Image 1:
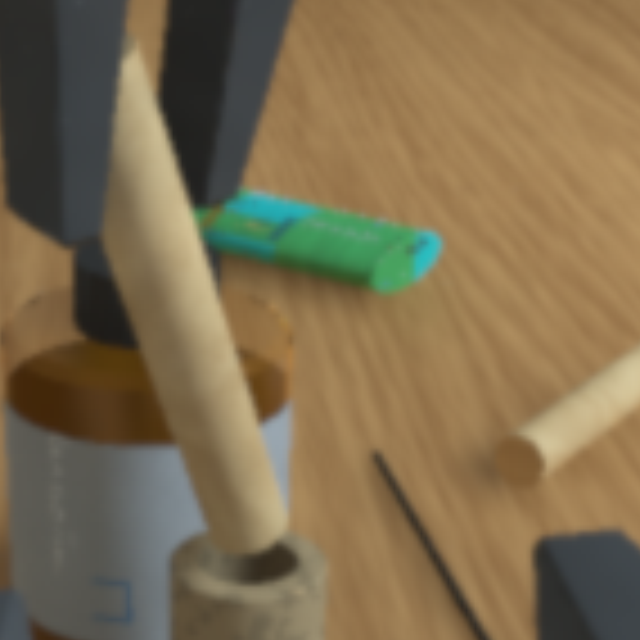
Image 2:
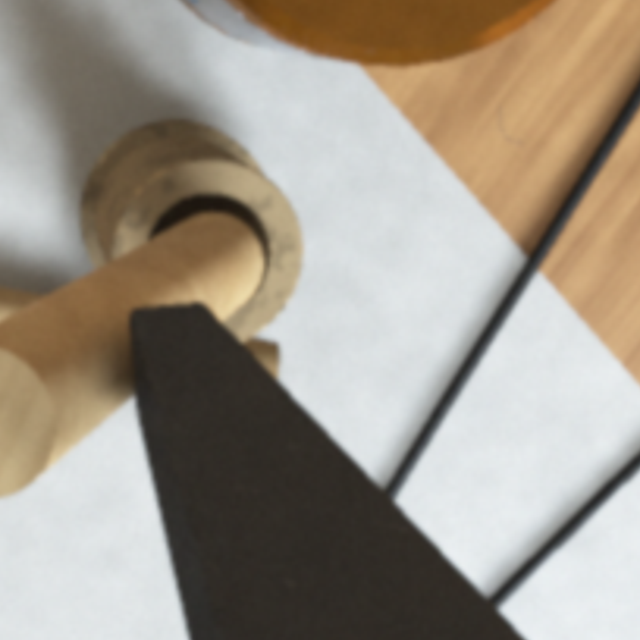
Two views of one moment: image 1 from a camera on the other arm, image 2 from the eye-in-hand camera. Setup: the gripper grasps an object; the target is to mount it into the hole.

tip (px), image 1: (248,526)
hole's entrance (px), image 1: (248,560)
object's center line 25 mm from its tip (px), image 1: (204,397)
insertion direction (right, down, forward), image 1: [-0.03, 0.87, 0.50]
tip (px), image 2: (213,262)
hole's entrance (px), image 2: (208,255)
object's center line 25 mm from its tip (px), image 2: (161,298)
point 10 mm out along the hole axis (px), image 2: (219,268)
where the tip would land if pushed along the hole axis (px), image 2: (207,255)
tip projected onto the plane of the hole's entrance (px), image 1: (248,560)

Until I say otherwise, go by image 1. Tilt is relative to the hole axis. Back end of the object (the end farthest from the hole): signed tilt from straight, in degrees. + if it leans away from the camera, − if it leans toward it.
-14.0°

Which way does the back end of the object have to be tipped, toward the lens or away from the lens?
Away from the lens
